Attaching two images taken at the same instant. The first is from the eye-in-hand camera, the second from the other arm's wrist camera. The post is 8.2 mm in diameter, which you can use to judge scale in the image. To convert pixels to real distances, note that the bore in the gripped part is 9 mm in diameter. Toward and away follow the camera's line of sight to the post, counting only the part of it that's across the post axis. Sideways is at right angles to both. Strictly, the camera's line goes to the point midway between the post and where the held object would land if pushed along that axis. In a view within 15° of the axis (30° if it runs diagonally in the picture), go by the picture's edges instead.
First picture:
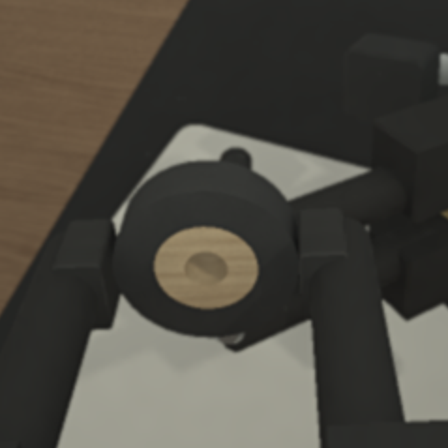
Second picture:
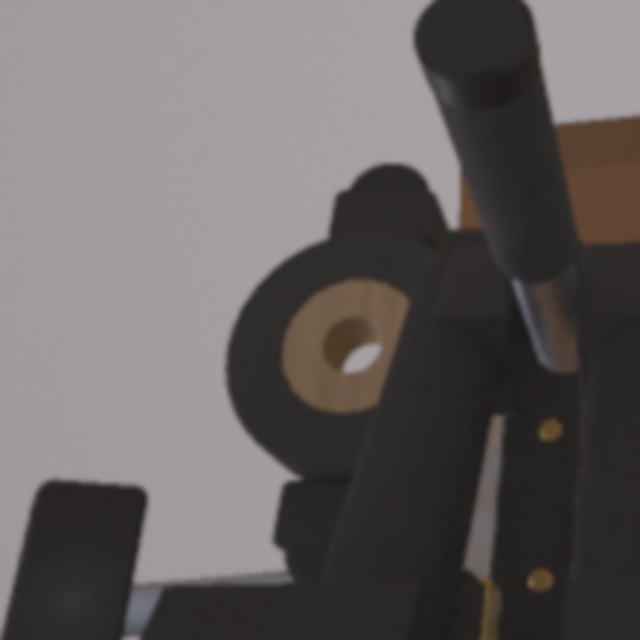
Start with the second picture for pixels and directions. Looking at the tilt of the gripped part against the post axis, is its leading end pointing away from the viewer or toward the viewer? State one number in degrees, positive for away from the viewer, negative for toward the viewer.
-1

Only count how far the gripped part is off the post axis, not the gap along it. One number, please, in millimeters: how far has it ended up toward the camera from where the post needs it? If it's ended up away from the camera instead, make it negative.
-17.9 mm

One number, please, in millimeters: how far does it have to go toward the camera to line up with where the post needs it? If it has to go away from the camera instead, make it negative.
+17.9 mm

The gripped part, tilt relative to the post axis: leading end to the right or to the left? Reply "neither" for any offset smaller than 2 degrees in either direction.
neither

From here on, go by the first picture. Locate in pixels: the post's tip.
[227, 337]

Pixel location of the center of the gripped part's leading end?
[210, 232]

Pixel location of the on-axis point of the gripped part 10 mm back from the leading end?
[207, 260]

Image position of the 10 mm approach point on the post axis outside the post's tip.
[226, 368]

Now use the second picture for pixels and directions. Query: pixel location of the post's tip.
[566, 350]

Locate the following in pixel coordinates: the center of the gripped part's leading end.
[352, 344]

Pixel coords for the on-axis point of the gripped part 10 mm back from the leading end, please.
[367, 365]

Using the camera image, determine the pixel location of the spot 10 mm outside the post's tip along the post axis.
[572, 372]

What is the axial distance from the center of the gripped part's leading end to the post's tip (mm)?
0.6 mm

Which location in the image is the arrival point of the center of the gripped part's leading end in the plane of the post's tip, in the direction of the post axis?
[351, 342]

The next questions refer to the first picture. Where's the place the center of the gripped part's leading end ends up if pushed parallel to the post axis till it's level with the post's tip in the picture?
[210, 230]

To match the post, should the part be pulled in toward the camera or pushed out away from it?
Pushed out

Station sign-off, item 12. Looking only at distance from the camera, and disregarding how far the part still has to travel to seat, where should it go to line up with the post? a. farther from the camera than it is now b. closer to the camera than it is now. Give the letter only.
a

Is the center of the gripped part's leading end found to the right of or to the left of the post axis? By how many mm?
Left, 5.6 mm
